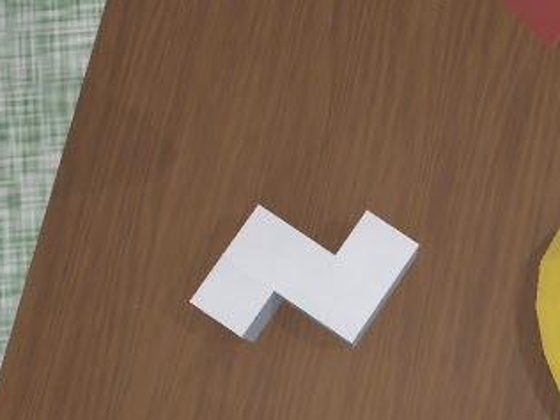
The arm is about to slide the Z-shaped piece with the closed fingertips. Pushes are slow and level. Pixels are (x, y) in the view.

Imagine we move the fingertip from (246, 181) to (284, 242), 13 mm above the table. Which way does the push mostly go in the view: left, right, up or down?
down

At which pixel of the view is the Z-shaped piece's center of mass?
(308, 278)

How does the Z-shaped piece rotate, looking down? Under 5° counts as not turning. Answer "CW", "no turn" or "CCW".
no turn
